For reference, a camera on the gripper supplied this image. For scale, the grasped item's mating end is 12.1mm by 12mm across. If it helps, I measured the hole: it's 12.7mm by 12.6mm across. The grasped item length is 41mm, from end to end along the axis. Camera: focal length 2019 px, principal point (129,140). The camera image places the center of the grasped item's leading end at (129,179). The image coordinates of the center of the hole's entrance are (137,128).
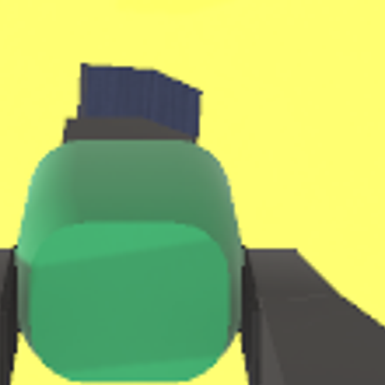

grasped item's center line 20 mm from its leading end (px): (129,233)
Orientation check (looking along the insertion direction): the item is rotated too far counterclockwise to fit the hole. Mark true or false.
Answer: True
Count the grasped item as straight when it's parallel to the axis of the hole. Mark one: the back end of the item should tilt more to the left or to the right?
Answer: left
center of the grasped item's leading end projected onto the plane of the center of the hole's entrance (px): (137,129)
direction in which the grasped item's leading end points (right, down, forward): [0.00, -0.21, 0.98]
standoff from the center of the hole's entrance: 18.0 mm
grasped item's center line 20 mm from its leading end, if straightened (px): (118,247)
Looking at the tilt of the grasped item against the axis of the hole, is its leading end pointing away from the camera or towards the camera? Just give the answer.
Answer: away
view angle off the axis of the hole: 15.3°
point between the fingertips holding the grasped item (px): (129,284)
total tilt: 4.5°
